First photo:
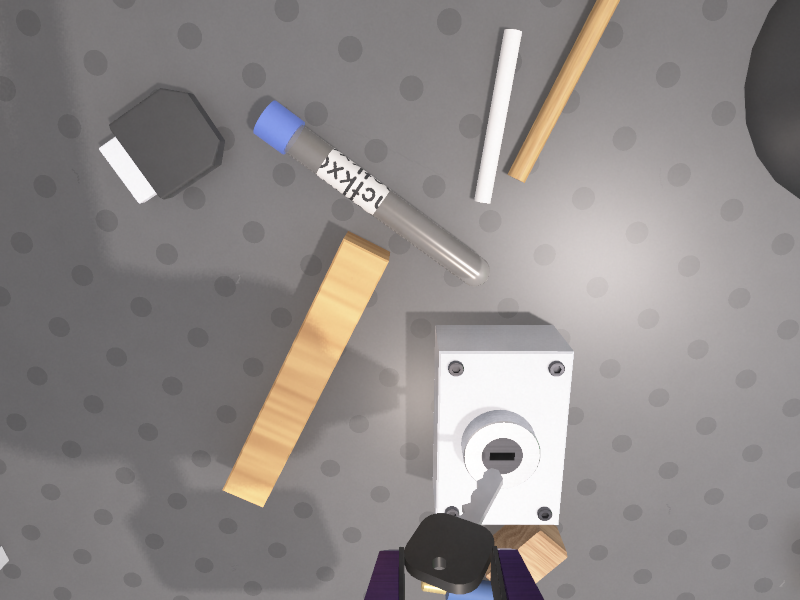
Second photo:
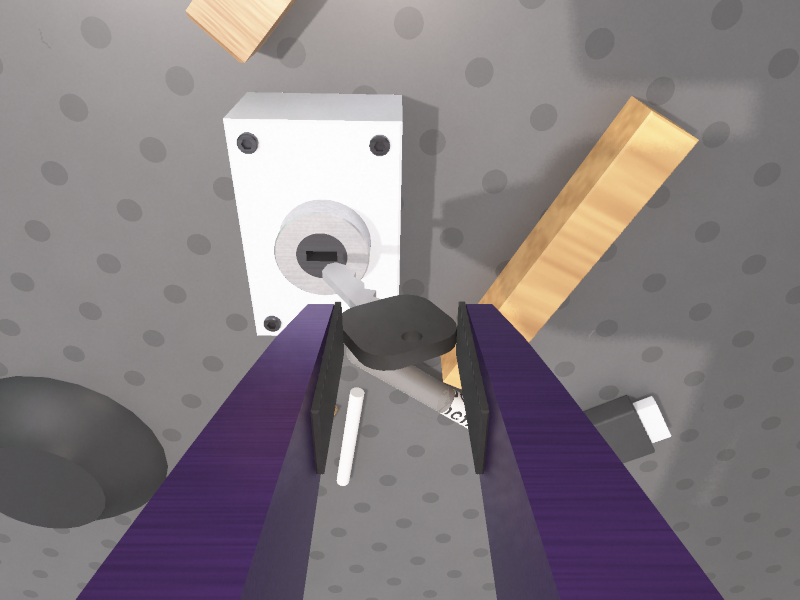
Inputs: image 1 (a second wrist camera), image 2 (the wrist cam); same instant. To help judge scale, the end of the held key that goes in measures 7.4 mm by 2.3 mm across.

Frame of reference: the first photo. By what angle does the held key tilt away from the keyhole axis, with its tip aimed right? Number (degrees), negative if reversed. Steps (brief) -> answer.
Tip at x=494, y=471
30 mm back along its center line: x=456, y=538
If it were straight, that would be at x=512, y=538
The difference has a component of 54.6 px left
At about 3.78 px/mm, that's 54.6 / 3.78 = 14.4 mm
Its tail end leans asin(14.4 / 30) = 29° that way, so its tip points right
Answer: 29

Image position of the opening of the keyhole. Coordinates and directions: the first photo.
x=502, y=456

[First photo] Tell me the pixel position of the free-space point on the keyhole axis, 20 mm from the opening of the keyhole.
x=513, y=494

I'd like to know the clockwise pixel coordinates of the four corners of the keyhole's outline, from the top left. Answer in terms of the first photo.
x=489, y=452, x=515, y=452, x=514, y=460, x=489, y=460

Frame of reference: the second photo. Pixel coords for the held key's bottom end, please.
x=332, y=267

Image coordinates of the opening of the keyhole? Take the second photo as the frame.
x=321, y=256

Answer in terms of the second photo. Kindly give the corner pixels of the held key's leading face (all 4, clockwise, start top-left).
x=327, y=264, x=335, y=262, x=336, y=270, x=328, y=272

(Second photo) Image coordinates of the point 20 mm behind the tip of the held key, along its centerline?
x=366, y=299

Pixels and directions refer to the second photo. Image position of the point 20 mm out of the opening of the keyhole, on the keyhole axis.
x=311, y=298

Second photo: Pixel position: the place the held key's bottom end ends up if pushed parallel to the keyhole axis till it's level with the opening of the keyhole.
x=334, y=253

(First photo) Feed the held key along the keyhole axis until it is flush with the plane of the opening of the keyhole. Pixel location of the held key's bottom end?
x=491, y=458
